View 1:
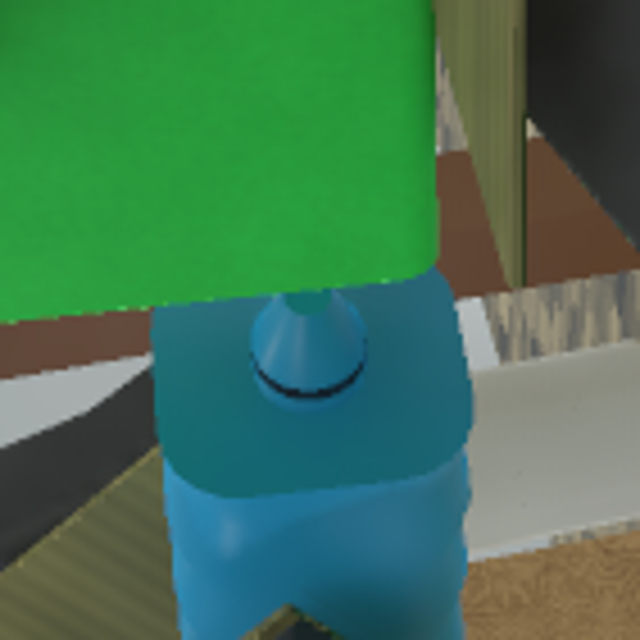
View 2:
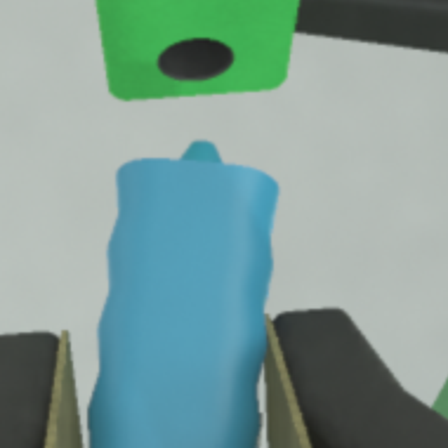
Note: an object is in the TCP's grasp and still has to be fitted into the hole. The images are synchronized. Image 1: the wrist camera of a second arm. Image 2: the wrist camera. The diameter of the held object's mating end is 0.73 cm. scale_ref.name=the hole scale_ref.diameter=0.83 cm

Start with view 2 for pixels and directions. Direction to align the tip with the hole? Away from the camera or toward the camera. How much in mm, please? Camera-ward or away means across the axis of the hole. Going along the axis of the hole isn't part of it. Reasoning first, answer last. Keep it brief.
View 2: tip at (203, 146), hole at (195, 60)
View 1: tip at (307, 295), hole at (276, 167)
Let g be the gap along the axis, d the offset away from view 2's camera, and s the offset to the right in view 2
s ≈ -0.1 mm
In view 2 it looks 9.4 mm out along the axis: 0.85 g + 0.53 d = 9.4
In view 1 it looks 1.4 mm across the axis (right is positive): 1.0 d = 1.4
Solving: g = 10.2 mm, d = 1.4 mm
Answer: 1.4 mm toward

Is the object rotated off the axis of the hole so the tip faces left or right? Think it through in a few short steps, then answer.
Tip at (203, 146)
30 mm back along its center line: (177, 400)
If it were straight, that would be at (227, 400)
The difference has a component of 49.8 px left
At about 9.37 px/mm, that's 49.8 / 9.37 = 5.3 mm
Its rear end leans asin(5.3 / 30) = 10° that way, so its tip points right
Answer: Right

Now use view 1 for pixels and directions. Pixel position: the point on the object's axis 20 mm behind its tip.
(314, 481)

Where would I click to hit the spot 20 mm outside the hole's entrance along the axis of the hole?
(291, 416)

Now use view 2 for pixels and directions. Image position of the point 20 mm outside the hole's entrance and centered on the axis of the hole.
(211, 220)

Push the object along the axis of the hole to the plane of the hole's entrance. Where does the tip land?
(195, 67)

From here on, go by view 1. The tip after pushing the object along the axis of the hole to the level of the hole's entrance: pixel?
(300, 164)
